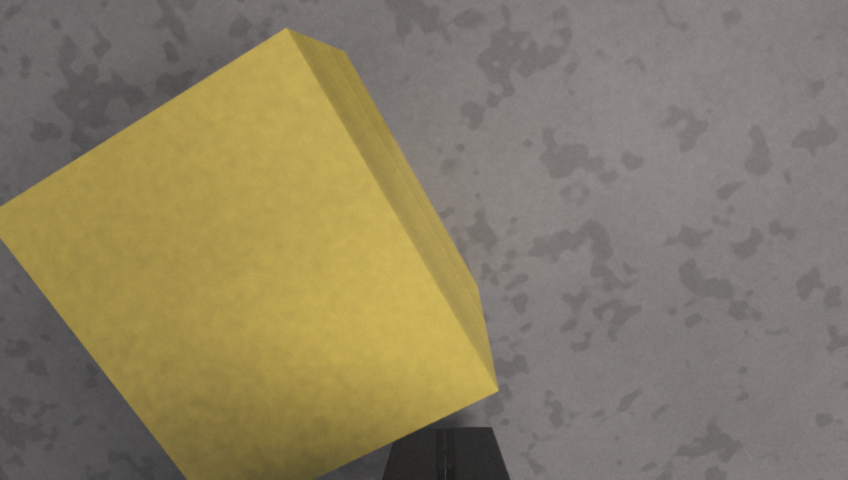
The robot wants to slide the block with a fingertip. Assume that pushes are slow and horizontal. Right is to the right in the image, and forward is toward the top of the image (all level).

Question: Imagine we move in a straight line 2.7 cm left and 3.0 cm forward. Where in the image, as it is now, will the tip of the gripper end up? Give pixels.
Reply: (328, 329)

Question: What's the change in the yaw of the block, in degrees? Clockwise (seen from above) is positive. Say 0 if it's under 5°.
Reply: 28
